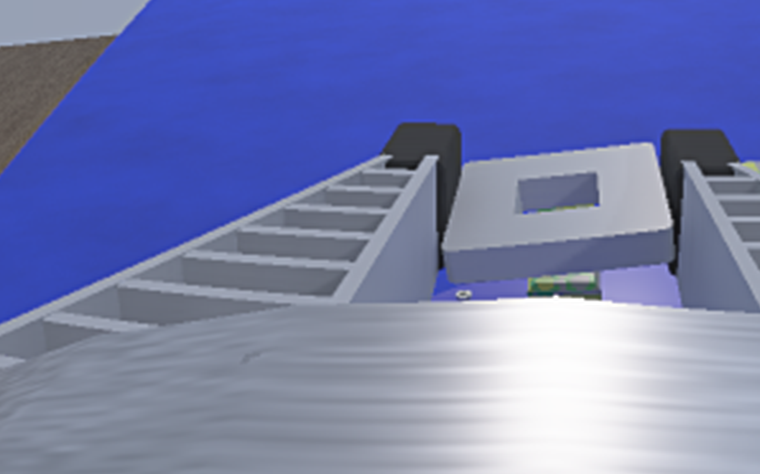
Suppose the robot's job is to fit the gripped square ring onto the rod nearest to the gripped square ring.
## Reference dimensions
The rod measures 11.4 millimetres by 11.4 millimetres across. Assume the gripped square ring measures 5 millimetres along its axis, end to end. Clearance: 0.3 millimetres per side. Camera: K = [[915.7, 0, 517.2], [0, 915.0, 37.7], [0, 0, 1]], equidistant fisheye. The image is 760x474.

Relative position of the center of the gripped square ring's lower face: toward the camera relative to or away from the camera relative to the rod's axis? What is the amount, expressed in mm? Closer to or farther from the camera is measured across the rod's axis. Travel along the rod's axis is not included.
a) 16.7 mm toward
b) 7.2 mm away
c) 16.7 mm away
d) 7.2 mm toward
d
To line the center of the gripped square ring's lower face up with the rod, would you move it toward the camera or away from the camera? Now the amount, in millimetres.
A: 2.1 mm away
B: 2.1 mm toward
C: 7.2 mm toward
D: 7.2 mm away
D
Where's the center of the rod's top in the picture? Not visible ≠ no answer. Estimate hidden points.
(564, 268)
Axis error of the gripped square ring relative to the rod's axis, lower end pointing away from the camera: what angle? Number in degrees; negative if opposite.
3
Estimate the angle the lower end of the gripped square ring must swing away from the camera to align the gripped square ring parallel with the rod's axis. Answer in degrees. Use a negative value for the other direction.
-3
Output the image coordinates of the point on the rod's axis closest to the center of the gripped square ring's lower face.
(562, 206)
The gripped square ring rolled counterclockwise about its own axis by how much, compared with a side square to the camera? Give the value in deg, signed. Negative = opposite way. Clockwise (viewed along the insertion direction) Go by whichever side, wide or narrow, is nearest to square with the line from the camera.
-4
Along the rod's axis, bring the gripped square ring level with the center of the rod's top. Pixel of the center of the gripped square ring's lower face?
(563, 290)
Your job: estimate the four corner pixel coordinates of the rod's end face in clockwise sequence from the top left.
(536, 256), (592, 255), (594, 281), (534, 282)
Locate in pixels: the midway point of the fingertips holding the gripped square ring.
(559, 175)
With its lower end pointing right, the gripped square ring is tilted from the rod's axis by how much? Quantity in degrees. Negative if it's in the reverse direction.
5
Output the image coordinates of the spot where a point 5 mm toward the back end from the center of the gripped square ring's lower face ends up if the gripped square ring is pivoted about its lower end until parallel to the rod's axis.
(560, 193)
